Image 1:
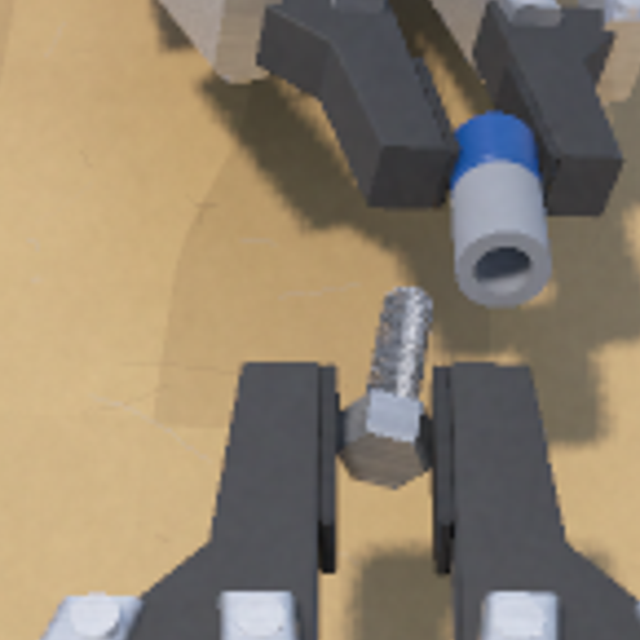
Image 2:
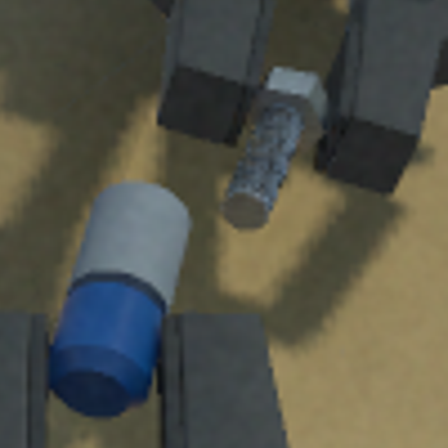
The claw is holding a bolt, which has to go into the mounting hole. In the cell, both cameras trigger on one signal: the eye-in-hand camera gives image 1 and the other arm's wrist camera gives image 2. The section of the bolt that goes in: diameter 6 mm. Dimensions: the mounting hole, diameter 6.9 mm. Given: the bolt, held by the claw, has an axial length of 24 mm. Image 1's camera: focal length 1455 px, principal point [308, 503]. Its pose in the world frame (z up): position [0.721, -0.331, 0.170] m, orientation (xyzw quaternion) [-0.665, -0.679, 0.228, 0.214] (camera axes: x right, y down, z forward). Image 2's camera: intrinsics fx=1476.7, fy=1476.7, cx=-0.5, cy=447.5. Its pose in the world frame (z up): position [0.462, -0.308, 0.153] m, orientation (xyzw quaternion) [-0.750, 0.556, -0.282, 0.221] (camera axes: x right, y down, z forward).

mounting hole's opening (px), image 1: [503, 270]
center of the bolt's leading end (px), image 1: [408, 304]
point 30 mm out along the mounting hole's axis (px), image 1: [522, 450]
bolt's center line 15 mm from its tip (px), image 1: [392, 398]
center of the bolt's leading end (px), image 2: [244, 211]
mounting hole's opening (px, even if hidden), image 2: [140, 219]
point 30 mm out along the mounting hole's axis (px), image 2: [184, 55]
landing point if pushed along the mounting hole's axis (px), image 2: [236, 248]
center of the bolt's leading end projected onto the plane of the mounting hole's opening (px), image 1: [407, 271]
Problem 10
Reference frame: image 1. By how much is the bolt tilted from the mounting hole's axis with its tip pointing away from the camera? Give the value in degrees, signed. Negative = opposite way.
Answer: -3
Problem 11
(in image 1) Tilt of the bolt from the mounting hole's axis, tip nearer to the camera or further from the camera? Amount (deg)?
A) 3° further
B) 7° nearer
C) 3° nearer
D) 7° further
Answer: C
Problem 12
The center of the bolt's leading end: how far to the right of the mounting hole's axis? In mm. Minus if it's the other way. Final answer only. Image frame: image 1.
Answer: -11
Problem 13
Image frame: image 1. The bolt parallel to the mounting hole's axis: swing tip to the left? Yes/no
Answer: yes
